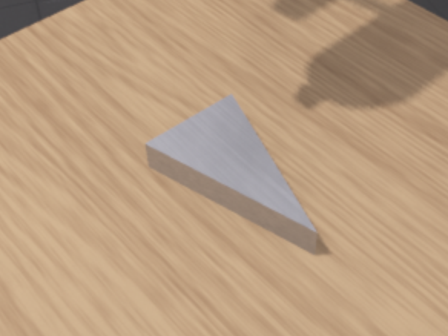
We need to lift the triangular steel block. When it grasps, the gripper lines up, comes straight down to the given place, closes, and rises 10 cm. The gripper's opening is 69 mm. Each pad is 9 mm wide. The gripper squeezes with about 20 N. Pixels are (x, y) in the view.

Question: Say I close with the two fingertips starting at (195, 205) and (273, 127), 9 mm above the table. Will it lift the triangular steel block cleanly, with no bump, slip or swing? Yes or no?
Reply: Yes
